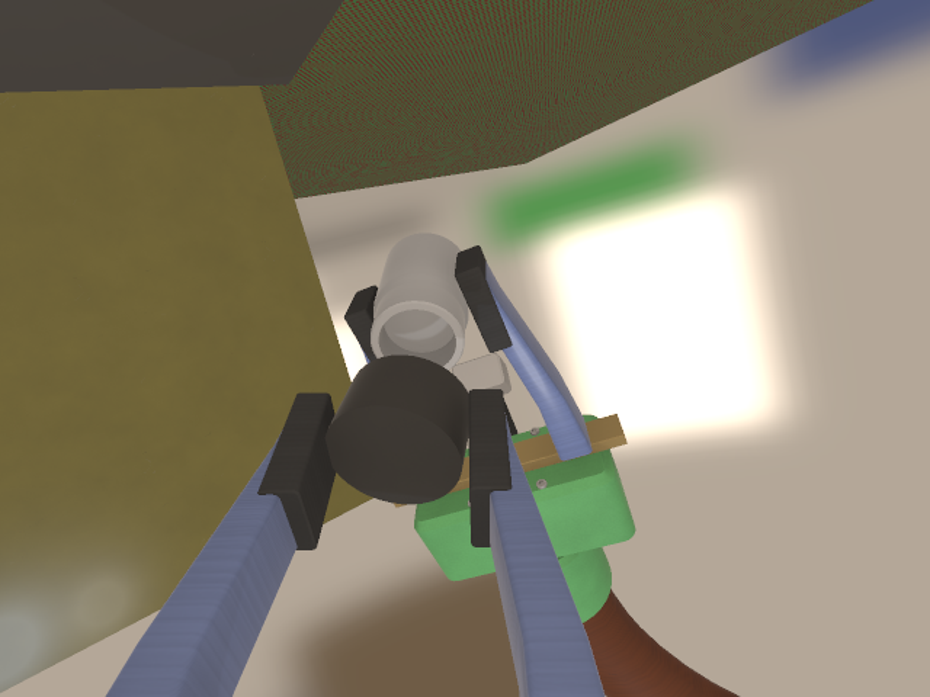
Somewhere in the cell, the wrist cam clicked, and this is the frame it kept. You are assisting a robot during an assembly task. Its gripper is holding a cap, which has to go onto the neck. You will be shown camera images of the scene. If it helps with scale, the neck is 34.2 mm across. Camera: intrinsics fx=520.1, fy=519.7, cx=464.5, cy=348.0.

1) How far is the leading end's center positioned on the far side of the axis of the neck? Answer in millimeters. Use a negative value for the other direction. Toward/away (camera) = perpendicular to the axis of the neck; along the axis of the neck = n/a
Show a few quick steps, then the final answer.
Leading end at (411,404), neck at (417,342)
Gap along the axis ≈ 28.4 mm
Pushed straight on, it lands at (417,353)
Its miss has a component of 10.3 px farther from the camera
Scale that way ≈ 2.24 px/mm
Offset = 10.3 / 2.24 = 4.6 mm
Final answer: 4.6

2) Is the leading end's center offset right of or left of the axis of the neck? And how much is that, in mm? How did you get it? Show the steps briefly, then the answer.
Leading end at (411,404), neck at (417,342)
Gap along the axis ≈ 28.4 mm
Pushed straight on, it lands at (417,353)
Its miss has a component of 1.4 px right
Scale that way ≈ 2.76 px/mm
Offset = 1.4 / 2.76 = 0.5 mm
Final answer: 0.5 mm right

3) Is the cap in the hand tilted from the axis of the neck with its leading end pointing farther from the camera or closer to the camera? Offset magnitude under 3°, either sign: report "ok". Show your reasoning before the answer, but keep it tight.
Leading end at (411,404)
20 mm back along its center line: (395,450)
If it were straight, that would be at (405,450)
The difference has a component of 1.4 px farther from the camera
At about 2.41 px/mm, that's 1.4 / 2.41 = 0.6 mm
Its tail end leans asin(0.6 / 20) = 2° that way, so its leading end points closer to the camera
Final answer: ok

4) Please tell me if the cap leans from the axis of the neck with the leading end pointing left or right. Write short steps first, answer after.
Leading end at (411,404)
20 mm back along its center line: (395,450)
If it were straight, that would be at (405,450)
The difference has a component of 9.8 px left
At about 3.46 px/mm, that's 9.8 / 3.46 = 2.8 mm
Its tail end leans asin(2.8 / 20) = 8° that way, so its leading end points right
Final answer: Right

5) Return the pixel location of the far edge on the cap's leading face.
(406,446)

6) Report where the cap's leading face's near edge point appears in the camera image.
(417,356)

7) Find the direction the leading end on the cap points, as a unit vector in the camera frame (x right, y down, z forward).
[0.14, -0.57, 0.81]

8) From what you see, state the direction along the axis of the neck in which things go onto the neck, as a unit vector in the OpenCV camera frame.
[0.00, -0.58, 0.82]

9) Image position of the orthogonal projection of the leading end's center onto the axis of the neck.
(411,393)

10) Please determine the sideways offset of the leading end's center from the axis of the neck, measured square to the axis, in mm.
4.6
